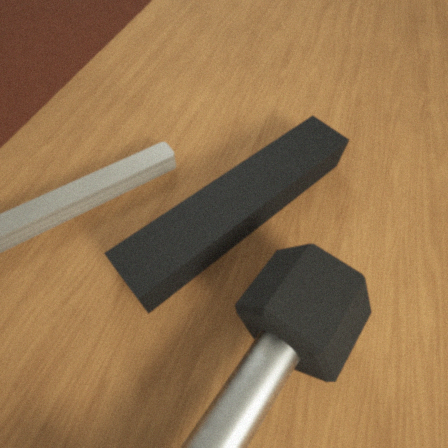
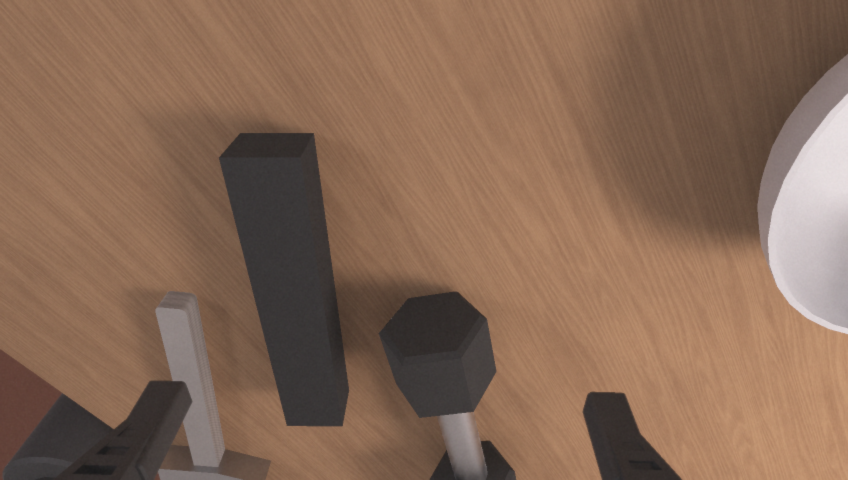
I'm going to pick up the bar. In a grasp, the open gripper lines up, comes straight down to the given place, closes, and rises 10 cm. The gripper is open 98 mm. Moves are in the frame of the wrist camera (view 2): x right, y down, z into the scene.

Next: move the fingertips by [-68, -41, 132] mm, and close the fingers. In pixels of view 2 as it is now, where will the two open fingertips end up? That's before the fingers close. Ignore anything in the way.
[178, 233] and [369, 237]

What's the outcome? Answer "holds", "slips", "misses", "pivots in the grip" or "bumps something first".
holds
